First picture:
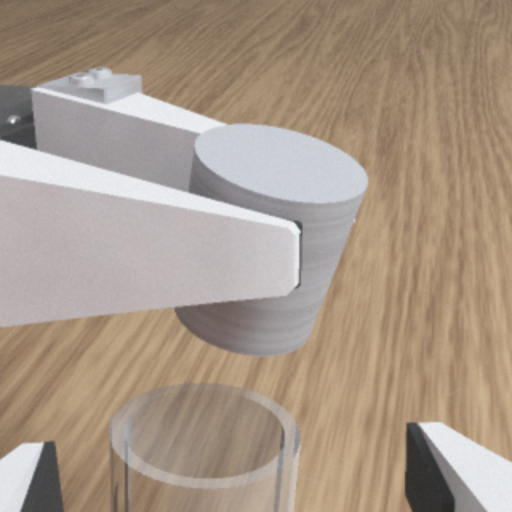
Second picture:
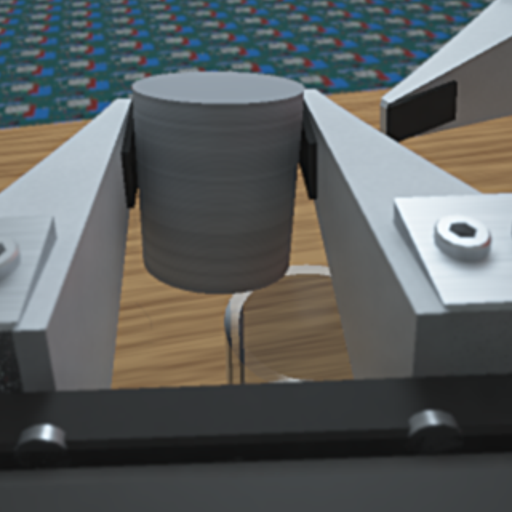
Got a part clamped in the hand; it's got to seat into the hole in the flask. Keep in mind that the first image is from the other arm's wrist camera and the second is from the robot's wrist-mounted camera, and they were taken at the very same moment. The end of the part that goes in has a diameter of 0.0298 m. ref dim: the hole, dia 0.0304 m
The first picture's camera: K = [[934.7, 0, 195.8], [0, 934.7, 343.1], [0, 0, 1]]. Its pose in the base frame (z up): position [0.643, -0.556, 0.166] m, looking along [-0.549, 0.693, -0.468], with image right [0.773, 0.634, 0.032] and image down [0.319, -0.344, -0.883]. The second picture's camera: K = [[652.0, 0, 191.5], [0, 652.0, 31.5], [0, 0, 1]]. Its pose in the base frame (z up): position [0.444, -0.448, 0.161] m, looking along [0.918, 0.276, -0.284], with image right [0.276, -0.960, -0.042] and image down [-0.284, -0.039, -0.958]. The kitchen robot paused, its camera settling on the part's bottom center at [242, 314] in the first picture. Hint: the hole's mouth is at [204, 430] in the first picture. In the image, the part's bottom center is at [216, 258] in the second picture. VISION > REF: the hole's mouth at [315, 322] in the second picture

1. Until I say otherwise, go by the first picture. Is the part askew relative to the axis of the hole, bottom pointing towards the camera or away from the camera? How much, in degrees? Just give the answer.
away, 6°
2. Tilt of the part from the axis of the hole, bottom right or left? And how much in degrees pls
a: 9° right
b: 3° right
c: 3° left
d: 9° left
d
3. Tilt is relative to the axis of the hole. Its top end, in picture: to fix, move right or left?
left
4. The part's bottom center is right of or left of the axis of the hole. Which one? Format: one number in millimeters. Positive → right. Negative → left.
+6.1
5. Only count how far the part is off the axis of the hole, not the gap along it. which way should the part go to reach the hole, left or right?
left
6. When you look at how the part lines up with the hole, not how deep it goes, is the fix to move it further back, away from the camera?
No
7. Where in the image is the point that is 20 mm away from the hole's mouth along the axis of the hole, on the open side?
[208, 337]
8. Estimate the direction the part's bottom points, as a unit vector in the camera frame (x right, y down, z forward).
[-0.18, 0.81, 0.56]
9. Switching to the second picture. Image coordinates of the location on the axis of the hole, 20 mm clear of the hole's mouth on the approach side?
[316, 234]
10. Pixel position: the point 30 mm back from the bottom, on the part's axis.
[217, 102]
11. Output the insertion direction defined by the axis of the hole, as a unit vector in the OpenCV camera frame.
[0.04, 0.96, 0.28]
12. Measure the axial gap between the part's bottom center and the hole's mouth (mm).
16.0 mm
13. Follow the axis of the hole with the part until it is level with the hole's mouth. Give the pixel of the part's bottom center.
[218, 328]
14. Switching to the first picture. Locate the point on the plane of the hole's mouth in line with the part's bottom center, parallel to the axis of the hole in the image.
[238, 384]
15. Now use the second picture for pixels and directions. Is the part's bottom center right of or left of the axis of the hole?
left
